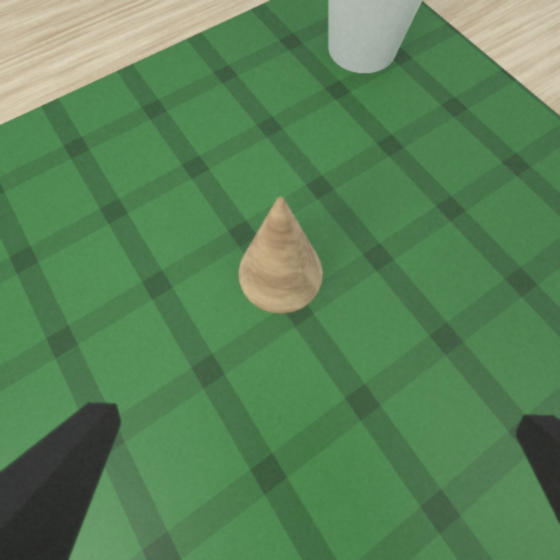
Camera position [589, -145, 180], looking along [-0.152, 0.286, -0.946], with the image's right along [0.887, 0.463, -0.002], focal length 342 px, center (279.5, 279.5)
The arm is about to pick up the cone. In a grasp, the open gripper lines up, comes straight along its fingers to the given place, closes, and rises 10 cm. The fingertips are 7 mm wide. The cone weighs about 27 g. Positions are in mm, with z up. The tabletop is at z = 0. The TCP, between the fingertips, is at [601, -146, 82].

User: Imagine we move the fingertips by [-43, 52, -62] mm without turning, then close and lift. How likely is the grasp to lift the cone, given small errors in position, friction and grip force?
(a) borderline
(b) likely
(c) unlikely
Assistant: a
